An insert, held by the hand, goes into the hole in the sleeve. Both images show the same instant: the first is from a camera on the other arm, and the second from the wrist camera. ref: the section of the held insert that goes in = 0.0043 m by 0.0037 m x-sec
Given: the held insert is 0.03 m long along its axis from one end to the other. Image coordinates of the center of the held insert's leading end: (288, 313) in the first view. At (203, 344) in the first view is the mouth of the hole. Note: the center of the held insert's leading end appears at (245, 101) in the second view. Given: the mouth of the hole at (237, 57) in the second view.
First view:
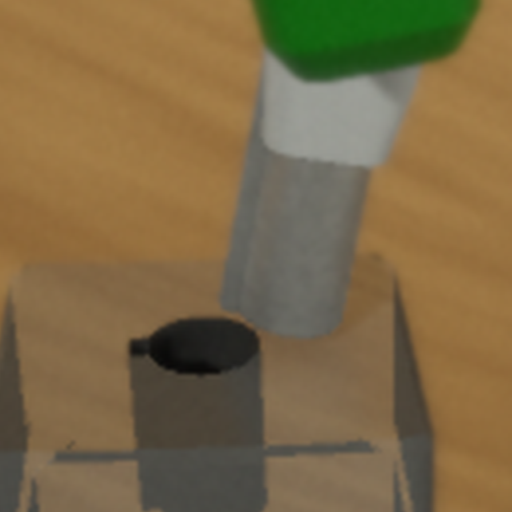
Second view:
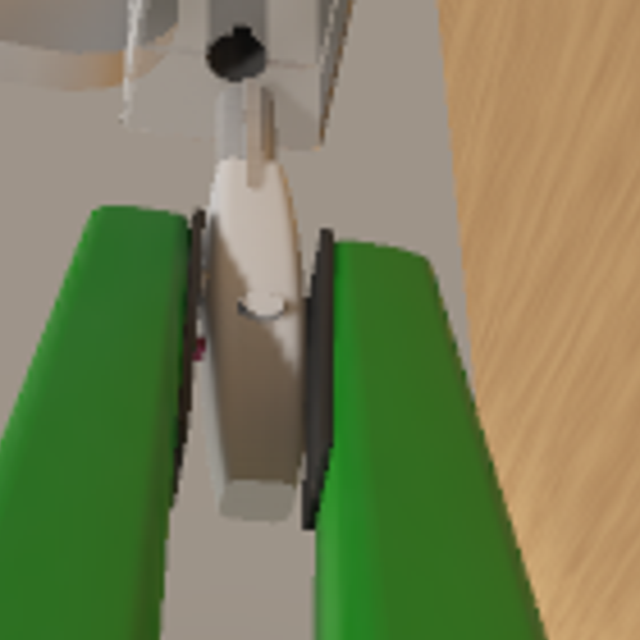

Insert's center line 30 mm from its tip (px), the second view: (257, 494)
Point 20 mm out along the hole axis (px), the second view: (235, 260)
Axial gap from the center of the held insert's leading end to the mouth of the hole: 0.0005 m
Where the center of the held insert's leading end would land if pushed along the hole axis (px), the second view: (245, 96)
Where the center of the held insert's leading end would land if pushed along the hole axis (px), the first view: (288, 326)

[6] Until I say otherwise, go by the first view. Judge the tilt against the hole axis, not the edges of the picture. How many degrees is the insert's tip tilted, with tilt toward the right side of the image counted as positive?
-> -11°

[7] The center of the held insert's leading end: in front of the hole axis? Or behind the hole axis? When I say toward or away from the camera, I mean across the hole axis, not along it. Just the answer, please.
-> Behind

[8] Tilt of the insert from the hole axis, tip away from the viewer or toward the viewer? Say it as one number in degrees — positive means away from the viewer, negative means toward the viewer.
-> -3

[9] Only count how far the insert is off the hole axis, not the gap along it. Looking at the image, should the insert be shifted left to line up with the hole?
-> Yes

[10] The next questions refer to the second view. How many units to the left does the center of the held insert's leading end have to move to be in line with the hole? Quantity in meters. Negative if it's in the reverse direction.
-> 0.0006

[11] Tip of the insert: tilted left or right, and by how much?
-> Left by 2°

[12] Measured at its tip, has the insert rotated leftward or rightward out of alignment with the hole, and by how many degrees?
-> Leftward, 2°

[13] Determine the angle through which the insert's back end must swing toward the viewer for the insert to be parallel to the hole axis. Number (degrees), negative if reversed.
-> 12

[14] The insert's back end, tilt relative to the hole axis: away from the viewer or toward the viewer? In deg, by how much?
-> Away, 12°
